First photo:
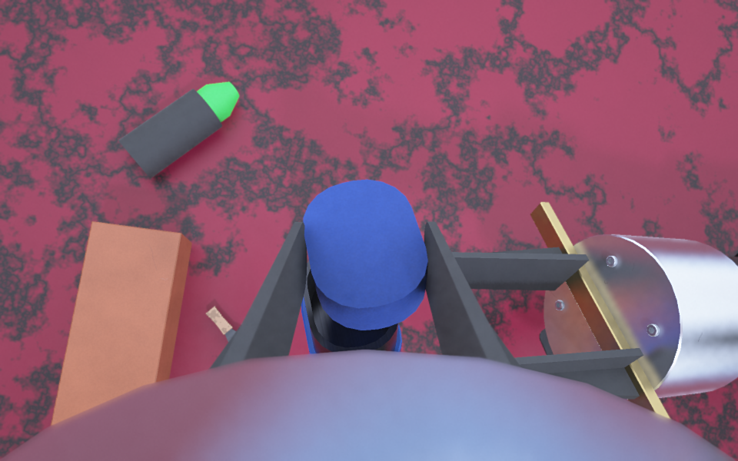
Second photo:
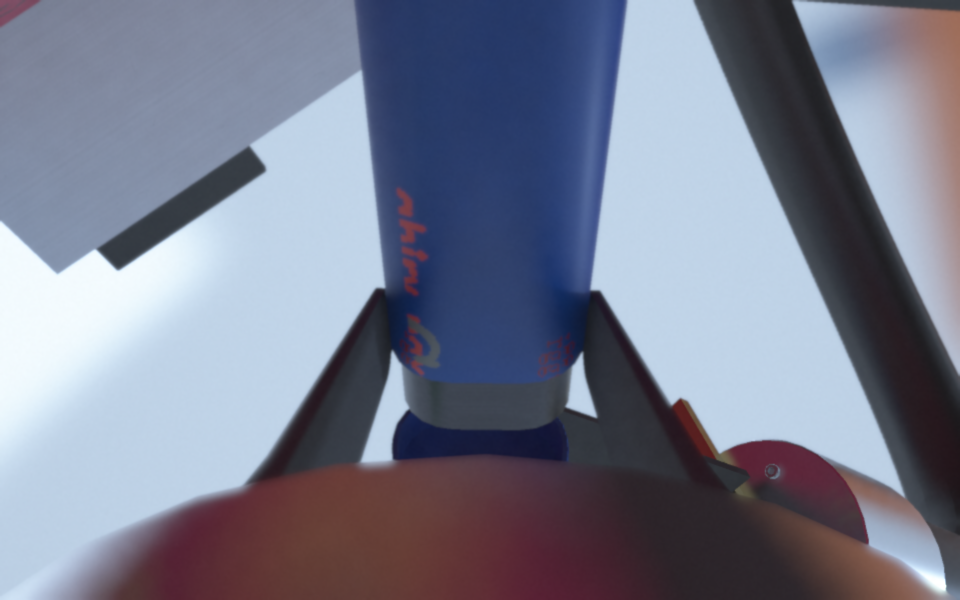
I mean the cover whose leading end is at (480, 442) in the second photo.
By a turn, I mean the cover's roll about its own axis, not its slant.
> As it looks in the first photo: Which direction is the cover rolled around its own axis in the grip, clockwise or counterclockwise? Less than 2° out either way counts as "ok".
counterclockwise
